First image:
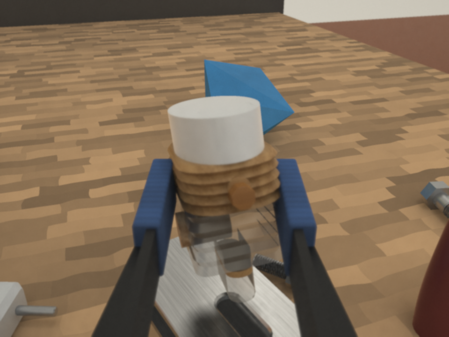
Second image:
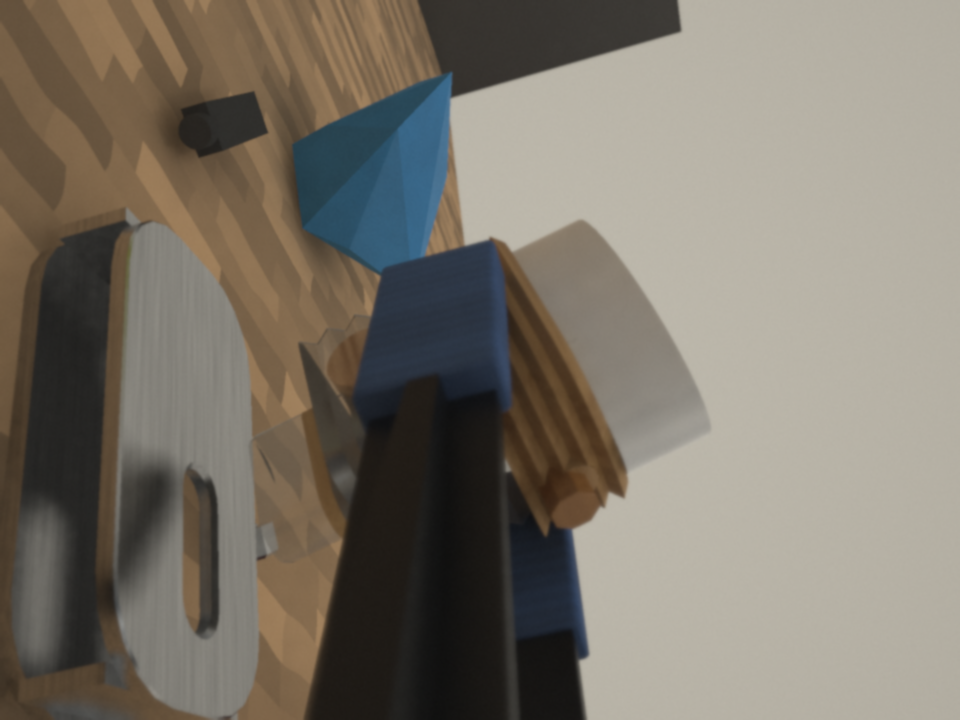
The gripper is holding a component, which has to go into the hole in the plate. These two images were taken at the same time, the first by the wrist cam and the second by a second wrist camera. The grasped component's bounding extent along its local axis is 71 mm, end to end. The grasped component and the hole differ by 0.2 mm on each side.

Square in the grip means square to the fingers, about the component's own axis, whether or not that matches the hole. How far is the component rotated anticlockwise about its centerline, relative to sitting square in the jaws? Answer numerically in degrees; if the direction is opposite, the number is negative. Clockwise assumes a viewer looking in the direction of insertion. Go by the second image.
13

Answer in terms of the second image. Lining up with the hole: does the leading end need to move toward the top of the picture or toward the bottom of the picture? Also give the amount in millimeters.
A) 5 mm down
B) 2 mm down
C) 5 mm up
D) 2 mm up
A

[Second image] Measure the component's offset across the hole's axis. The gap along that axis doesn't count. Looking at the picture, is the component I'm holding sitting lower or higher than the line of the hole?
higher

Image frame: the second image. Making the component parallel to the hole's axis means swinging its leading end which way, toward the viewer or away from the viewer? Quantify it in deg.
6° away

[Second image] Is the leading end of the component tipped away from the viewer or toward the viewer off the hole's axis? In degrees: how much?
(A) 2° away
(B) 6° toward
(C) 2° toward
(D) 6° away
B

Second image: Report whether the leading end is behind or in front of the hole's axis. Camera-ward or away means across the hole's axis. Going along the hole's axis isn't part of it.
behind

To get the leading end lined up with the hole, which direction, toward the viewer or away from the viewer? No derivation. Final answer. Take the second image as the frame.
toward

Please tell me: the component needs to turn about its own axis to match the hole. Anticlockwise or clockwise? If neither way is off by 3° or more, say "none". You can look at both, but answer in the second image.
anticlockwise

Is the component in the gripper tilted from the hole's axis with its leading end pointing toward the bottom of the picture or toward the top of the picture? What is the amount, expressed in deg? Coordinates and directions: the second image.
13° down

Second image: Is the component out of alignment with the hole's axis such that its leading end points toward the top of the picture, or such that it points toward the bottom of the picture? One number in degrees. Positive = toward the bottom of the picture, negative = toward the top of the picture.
13

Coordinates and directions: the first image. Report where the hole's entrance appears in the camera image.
(242, 317)

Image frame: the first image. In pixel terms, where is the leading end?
(236, 283)

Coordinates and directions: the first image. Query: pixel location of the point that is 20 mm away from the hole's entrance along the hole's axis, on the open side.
(243, 278)

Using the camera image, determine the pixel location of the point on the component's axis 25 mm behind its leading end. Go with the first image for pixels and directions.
(228, 225)

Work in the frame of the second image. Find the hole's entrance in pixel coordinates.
(201, 547)

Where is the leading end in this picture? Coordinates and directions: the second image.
(267, 499)

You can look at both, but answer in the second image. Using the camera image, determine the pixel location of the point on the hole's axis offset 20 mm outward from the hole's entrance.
(312, 521)

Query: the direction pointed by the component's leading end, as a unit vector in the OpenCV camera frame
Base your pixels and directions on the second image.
[-0.90, 0.44, 0.01]

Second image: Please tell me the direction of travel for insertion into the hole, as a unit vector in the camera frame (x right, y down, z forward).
[-0.96, 0.24, 0.13]

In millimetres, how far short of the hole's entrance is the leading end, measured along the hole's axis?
12 mm

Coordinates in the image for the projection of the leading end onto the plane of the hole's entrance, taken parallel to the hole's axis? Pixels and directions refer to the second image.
(205, 514)

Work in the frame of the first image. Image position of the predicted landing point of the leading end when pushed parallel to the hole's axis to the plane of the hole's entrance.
(235, 305)

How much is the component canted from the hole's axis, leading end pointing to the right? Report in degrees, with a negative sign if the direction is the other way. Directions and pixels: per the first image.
8

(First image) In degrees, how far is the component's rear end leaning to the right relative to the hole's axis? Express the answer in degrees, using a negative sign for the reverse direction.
-8
